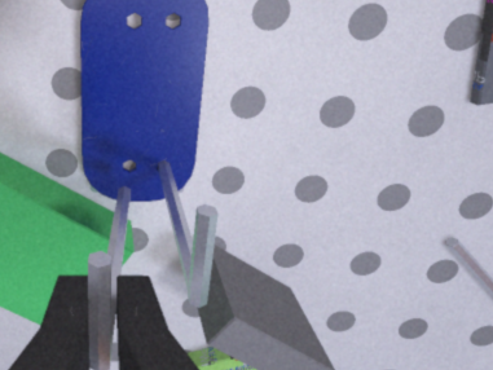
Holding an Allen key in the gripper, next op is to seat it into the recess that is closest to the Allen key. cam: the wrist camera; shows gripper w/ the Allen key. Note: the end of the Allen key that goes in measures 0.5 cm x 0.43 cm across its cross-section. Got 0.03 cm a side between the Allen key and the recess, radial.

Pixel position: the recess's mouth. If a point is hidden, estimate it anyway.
(129, 166)
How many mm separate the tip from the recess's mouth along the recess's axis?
12.7 mm
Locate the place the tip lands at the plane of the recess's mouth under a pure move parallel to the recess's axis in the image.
(123, 173)
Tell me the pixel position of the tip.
(124, 191)
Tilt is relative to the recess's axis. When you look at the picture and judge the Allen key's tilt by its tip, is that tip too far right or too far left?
The tip is too far right.
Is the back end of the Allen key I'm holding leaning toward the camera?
Yes.
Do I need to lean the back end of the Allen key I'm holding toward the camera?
No.
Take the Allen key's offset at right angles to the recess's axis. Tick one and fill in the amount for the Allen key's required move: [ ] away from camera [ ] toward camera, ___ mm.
Toward camera, 2.9 mm
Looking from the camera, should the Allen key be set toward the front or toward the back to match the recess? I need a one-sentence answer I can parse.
It should be set toward the front.
